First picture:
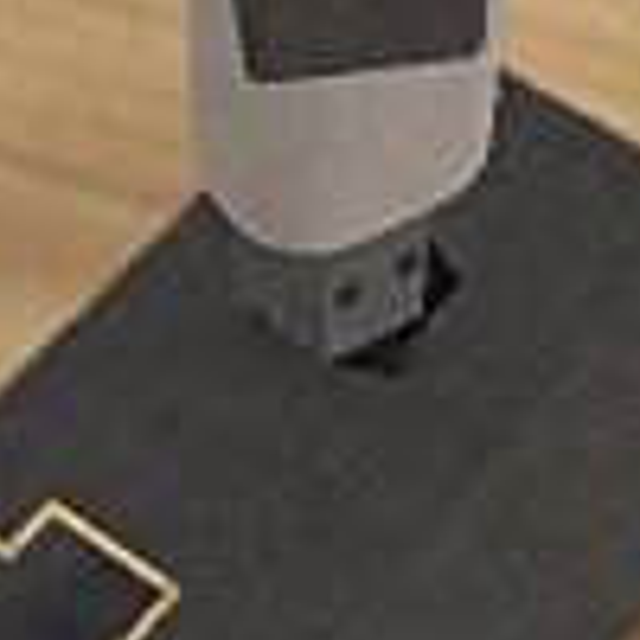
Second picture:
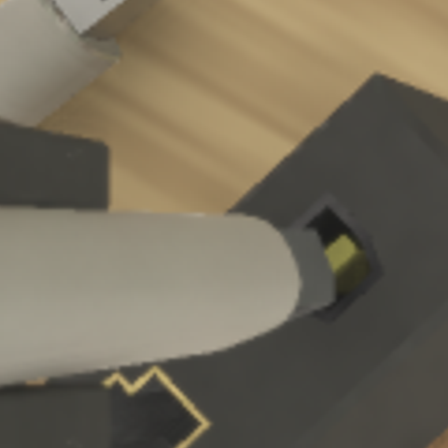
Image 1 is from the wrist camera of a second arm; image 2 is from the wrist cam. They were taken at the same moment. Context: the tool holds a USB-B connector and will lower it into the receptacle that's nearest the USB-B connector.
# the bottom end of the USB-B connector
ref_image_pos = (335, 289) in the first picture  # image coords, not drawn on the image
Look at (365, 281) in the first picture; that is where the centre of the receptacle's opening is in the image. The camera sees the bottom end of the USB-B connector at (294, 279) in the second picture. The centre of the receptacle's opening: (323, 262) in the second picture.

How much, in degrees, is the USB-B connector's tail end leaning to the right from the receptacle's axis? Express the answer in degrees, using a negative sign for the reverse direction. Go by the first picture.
1.6
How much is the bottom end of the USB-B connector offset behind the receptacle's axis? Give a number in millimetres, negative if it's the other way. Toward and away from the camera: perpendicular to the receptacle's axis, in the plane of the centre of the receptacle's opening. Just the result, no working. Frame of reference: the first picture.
-2.0
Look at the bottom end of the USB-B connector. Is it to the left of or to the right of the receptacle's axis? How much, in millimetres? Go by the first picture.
1.5 mm left
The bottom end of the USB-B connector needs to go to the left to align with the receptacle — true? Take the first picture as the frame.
no
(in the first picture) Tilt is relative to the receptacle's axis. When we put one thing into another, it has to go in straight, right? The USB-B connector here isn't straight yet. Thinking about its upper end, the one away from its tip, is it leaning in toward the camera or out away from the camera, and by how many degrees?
In toward the camera, 2.3 degrees.
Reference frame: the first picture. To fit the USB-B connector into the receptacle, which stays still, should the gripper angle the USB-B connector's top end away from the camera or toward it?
Angle the top end 2.3 degrees away from the camera.
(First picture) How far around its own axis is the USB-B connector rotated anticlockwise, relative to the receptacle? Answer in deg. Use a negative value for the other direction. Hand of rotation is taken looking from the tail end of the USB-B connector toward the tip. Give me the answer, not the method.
-20.9
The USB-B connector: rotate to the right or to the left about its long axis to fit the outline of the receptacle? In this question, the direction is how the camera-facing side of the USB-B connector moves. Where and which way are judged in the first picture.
right
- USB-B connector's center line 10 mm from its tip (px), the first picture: (339, 172)
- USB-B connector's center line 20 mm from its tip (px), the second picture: (171, 287)
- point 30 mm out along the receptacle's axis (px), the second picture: (122, 253)
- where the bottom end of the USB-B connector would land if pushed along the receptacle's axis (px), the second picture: (305, 279)
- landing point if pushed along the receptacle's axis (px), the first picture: (335, 313)
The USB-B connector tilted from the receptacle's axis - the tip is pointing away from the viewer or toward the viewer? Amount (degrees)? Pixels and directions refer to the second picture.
1.3° away
